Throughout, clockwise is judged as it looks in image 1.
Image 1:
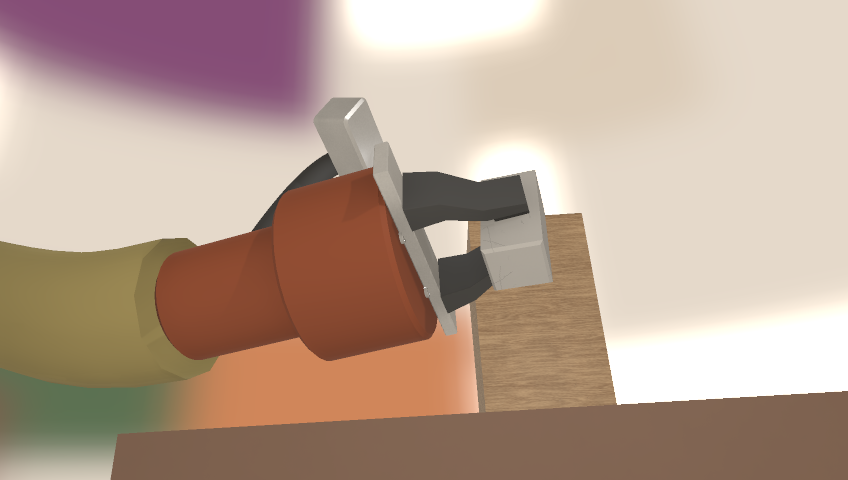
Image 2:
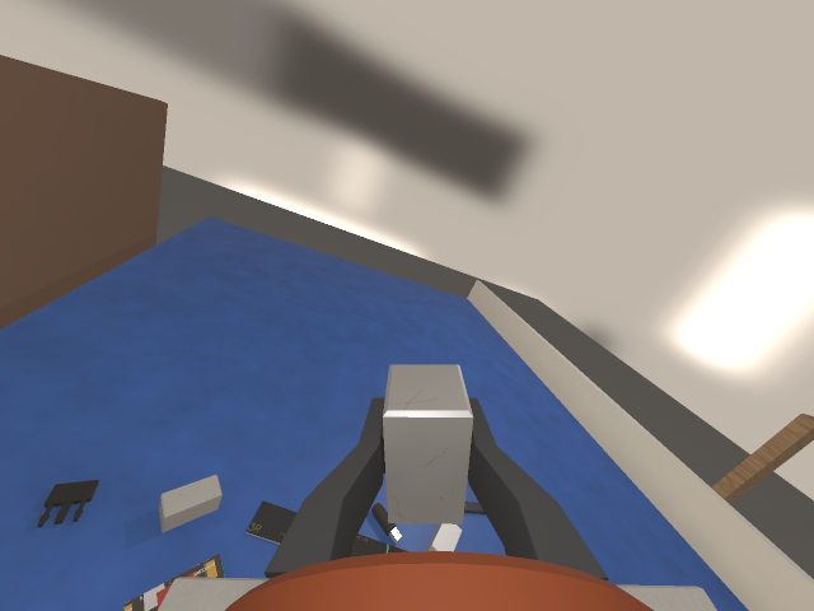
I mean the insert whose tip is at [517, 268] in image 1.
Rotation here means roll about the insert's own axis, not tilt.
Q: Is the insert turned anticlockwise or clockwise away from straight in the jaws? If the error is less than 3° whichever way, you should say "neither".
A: neither
